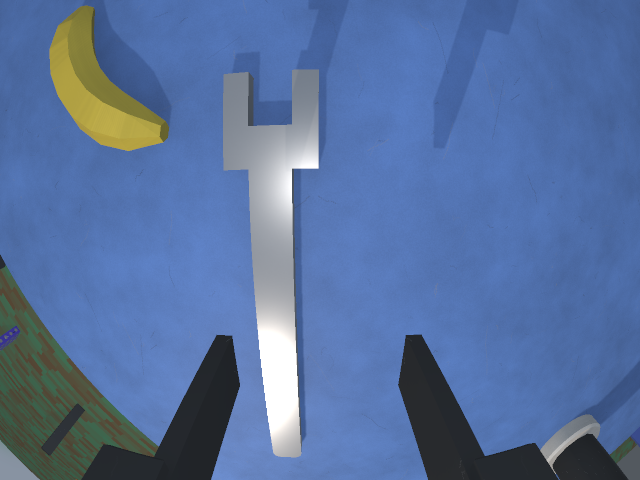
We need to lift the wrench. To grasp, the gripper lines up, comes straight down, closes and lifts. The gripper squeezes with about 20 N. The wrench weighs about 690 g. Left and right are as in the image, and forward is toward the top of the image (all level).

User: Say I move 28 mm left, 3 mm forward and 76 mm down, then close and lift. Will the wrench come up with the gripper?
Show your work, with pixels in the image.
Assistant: Open fingertips: (221, 277) and (322, 278)
Their height above the table: 4 mm
Way in: clear.
The fingers overlap it by 9 mm from their tips.
Width at the pads: 21 mm
Once gripped, the pads press on it head-on.
Weight: about 690 g
Center of mass: (275, 292), 8 mm horizontally from the middle of where it's gripped
The pads can hold that.
Answer: Yes

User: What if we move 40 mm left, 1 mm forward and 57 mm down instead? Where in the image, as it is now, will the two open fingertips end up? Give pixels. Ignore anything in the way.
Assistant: (190, 292) and (299, 294)

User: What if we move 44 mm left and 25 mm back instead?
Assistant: (148, 396) and (282, 411)

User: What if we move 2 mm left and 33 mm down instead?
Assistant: (247, 318) and (379, 318)

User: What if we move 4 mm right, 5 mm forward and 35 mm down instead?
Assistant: (262, 308) and (394, 307)

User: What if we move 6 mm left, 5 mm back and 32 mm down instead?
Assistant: (241, 328) and (372, 328)

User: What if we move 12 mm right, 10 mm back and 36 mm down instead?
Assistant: (280, 334) and (406, 331)

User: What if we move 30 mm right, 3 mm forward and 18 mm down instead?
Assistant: (319, 330) and (459, 324)
